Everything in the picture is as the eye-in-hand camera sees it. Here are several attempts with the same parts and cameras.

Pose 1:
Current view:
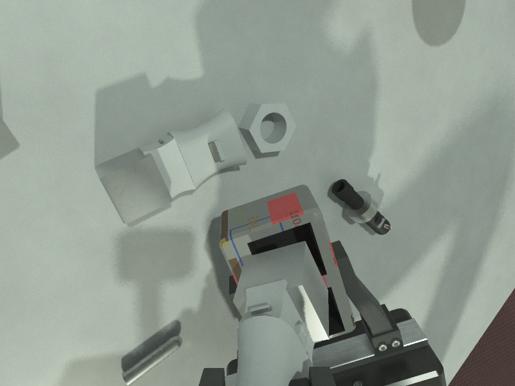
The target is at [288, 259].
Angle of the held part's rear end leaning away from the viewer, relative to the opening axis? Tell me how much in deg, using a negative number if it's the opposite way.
2
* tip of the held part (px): [287, 271]
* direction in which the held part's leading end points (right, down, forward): [0.15, -0.47, 0.87]

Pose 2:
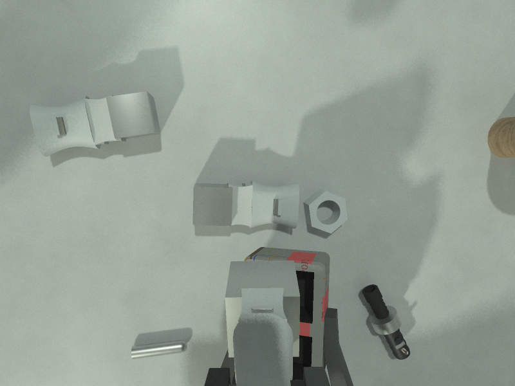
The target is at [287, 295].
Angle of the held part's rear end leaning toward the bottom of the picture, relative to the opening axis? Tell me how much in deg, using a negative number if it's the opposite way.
16
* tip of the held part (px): [262, 286]
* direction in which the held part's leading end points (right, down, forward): [0.01, -0.33, 0.95]

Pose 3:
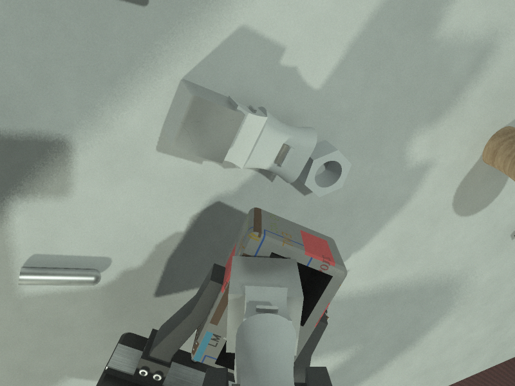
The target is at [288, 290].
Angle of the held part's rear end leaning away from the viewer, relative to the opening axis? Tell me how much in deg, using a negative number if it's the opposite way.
2
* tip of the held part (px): [262, 282]
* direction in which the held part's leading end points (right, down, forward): [0.00, -0.36, 0.93]

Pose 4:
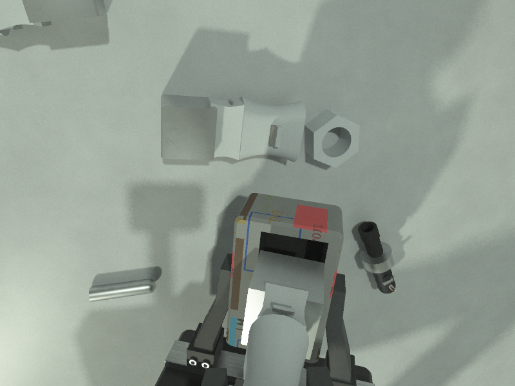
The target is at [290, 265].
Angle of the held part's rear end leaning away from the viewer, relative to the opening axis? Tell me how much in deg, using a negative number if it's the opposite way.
1
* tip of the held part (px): [287, 280]
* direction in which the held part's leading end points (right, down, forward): [0.17, -0.38, 0.91]

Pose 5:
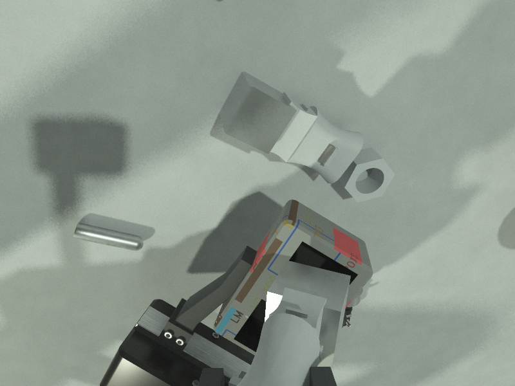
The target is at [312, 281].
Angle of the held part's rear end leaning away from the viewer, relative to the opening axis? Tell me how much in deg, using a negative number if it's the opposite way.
-1
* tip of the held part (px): [315, 293]
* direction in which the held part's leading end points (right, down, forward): [0.36, -0.28, 0.89]

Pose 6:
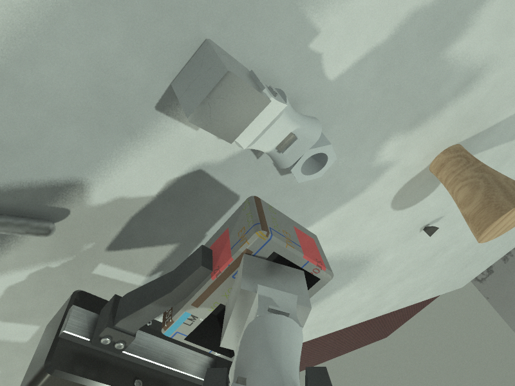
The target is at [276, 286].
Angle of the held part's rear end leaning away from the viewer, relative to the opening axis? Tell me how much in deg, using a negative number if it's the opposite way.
-14
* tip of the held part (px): [264, 286]
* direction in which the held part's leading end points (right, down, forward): [0.01, -0.33, 0.95]

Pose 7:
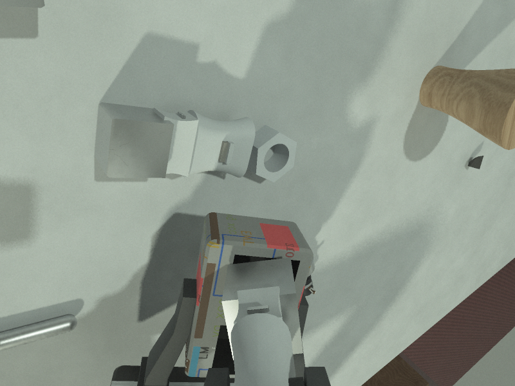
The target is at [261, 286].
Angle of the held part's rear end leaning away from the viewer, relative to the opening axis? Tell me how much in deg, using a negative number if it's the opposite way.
-4
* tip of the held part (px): [263, 286]
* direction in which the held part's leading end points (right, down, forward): [0.01, -0.33, 0.95]

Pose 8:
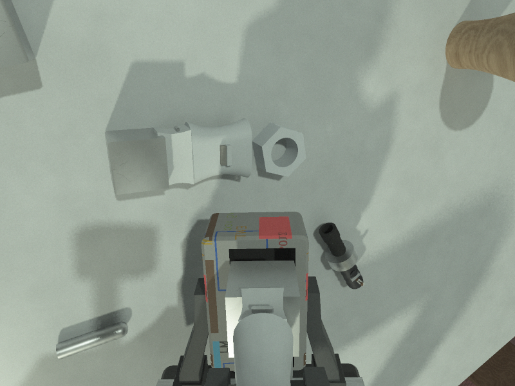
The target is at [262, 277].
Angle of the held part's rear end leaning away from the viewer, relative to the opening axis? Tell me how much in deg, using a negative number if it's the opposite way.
0
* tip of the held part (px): [262, 286]
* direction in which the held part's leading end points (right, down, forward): [0.01, -0.33, 0.95]
